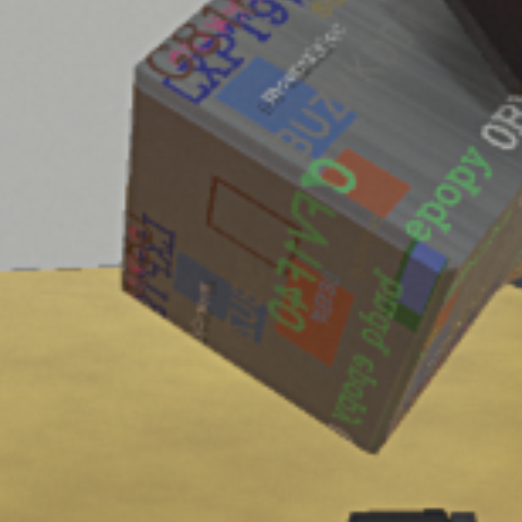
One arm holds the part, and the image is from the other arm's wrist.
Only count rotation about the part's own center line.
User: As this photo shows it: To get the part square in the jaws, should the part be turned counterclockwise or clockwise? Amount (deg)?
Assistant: 15° clockwise

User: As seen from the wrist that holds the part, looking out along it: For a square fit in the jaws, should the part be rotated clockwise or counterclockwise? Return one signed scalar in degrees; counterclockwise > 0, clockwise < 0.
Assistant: +15

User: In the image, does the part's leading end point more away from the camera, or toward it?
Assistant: toward
